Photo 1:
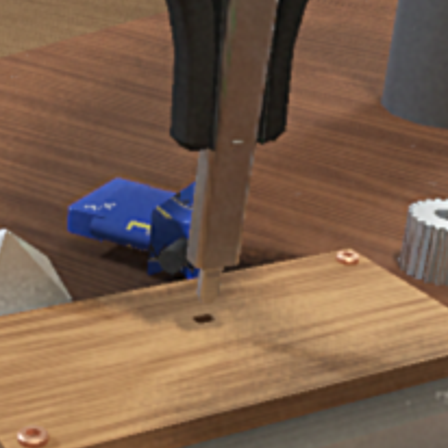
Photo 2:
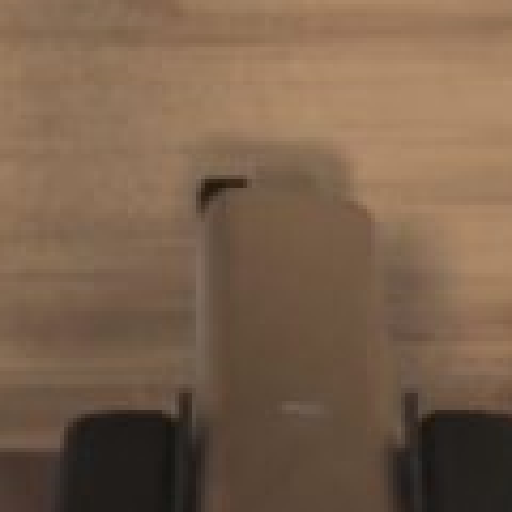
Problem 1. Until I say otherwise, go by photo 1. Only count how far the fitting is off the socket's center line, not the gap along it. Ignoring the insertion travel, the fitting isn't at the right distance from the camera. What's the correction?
Move it farther from the camera.
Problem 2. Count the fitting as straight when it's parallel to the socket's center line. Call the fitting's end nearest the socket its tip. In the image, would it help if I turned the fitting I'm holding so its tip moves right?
Yes
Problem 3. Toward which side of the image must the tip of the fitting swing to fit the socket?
Right
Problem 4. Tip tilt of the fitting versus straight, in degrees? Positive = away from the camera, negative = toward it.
+3.7°
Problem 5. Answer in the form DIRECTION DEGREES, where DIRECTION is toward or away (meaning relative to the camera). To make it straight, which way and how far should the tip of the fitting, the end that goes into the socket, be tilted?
toward 3.7
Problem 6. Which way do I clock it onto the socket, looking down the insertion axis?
Counterclockwise
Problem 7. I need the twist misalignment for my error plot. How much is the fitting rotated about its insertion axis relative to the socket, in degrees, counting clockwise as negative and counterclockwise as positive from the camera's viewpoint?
-6.9°
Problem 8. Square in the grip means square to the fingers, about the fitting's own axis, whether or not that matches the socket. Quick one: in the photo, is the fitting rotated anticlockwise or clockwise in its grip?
It's rotated clockwise in its grip.
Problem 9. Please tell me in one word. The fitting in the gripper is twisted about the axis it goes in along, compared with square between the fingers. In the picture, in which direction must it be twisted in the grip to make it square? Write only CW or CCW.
CCW
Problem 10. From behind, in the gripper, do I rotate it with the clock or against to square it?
against
